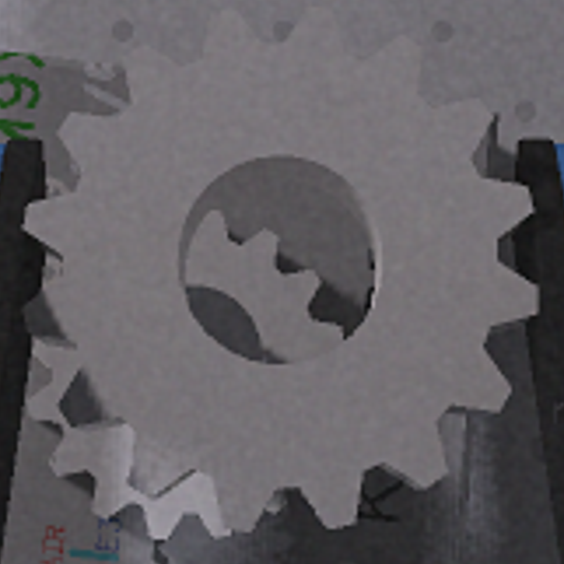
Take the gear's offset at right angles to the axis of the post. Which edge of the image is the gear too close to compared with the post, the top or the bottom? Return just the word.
top
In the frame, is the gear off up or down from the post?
up
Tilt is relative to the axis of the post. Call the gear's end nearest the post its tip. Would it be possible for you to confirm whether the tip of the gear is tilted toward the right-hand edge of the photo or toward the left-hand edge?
It is tilted toward the right-hand edge.
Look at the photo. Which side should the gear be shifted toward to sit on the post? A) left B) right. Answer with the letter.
A
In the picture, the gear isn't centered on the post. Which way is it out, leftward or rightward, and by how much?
Rightward, 3.2 mm
